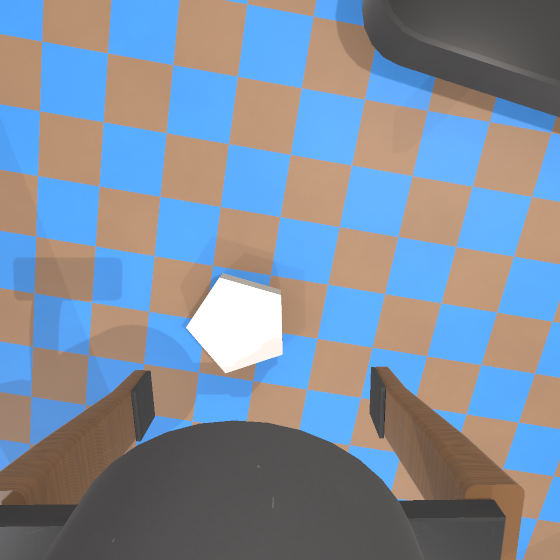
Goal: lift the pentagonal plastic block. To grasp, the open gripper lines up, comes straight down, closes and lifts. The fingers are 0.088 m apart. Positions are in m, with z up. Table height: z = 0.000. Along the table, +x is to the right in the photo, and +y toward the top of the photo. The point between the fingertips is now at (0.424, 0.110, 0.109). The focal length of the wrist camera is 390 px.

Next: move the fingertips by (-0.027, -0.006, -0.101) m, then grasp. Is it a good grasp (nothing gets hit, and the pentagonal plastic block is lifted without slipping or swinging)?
Yes.

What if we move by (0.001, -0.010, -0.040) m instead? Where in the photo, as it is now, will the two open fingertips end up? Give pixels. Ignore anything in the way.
(182, 372) and (354, 369)

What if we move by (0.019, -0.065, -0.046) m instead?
(222, 457) and (379, 455)

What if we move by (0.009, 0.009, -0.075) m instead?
(208, 314) and (358, 312)

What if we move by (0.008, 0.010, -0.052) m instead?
(198, 326) and (364, 324)

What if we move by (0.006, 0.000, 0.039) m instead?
(131, 457) and (417, 453)

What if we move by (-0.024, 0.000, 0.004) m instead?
(91, 397) and (312, 394)

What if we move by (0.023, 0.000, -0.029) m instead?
(220, 363) and (405, 360)

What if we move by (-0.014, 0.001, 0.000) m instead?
(117, 390) and (334, 387)
